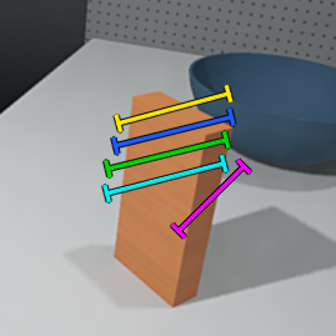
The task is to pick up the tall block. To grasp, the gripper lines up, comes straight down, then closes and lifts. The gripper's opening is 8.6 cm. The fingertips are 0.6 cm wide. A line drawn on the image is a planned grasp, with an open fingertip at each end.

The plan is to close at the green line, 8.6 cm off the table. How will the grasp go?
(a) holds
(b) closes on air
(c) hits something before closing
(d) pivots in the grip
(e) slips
a
